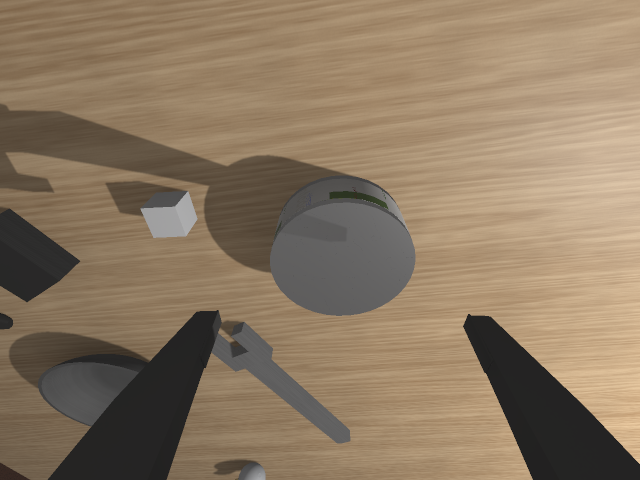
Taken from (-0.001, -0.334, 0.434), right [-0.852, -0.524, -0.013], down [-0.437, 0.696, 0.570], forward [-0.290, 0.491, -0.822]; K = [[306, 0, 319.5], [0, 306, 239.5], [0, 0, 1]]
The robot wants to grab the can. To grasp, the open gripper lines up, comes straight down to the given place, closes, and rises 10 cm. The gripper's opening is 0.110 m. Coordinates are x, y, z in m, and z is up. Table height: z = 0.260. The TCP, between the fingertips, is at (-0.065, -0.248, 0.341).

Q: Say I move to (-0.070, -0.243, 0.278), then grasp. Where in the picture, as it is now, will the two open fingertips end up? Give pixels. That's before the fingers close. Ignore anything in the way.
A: (253, 246) and (428, 248)

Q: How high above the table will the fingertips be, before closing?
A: 0.018 m

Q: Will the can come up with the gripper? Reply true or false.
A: true

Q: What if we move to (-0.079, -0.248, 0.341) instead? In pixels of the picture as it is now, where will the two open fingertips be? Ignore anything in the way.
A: (249, 327) and (486, 331)

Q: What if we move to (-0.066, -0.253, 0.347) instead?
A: (223, 319) and (480, 323)

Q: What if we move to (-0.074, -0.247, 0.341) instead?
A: (239, 324) and (478, 328)

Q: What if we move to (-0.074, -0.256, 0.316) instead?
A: (256, 275) and (471, 279)
